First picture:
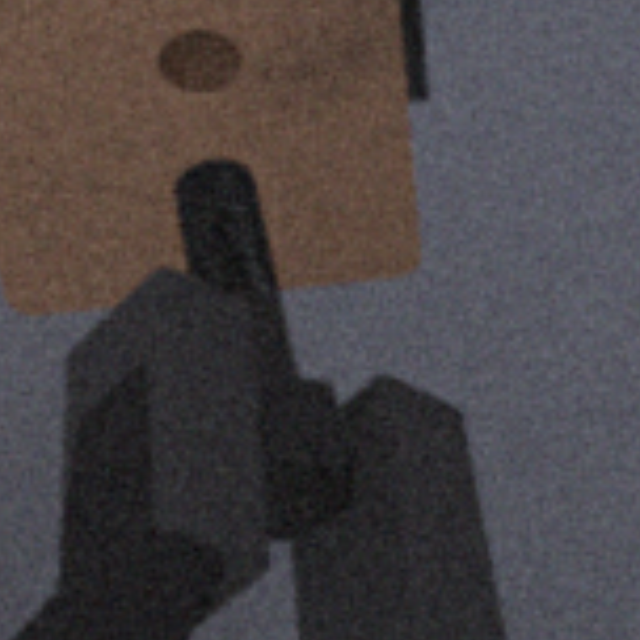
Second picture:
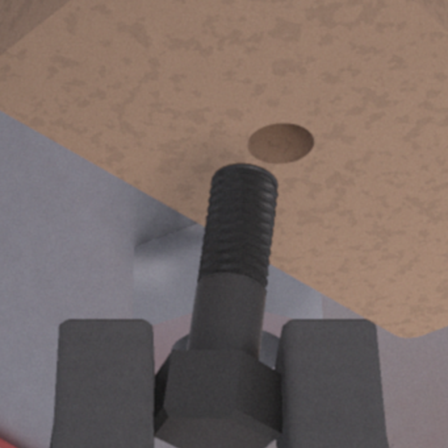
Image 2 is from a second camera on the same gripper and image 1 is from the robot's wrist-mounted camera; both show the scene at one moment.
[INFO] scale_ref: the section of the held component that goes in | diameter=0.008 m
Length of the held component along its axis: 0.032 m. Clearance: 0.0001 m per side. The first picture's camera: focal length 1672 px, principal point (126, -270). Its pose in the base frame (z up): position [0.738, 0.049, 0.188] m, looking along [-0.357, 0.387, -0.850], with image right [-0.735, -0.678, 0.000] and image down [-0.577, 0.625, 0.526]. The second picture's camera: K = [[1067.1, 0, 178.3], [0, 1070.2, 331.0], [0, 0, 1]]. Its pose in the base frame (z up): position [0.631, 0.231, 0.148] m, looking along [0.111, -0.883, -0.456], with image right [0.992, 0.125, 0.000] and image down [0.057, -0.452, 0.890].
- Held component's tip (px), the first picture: (213, 183)
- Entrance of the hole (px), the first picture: (200, 62)
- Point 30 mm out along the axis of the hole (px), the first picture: (213, 317)
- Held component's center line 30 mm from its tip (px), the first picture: (274, 482)
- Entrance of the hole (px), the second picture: (280, 144)
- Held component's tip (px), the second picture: (245, 181)
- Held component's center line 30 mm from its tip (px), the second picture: (213, 423)
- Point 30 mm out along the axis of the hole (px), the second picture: (292, 364)
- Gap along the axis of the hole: 9.1 mm
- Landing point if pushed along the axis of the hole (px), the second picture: (243, 118)
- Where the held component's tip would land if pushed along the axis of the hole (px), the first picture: (209, 114)
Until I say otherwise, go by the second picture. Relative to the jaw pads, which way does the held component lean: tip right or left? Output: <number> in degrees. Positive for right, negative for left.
7.8
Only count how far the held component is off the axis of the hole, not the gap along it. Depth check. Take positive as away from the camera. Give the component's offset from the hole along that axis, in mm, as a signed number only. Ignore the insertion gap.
-5.5
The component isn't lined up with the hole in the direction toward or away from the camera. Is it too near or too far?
Too near
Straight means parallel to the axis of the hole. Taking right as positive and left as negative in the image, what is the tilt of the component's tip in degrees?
7.8°
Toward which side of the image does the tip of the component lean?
Right
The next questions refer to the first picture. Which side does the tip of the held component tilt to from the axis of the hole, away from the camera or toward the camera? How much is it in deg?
Toward, 4.2°
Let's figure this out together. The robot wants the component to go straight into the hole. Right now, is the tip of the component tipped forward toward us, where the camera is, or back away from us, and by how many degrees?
Forward toward us, 4.2 degrees.
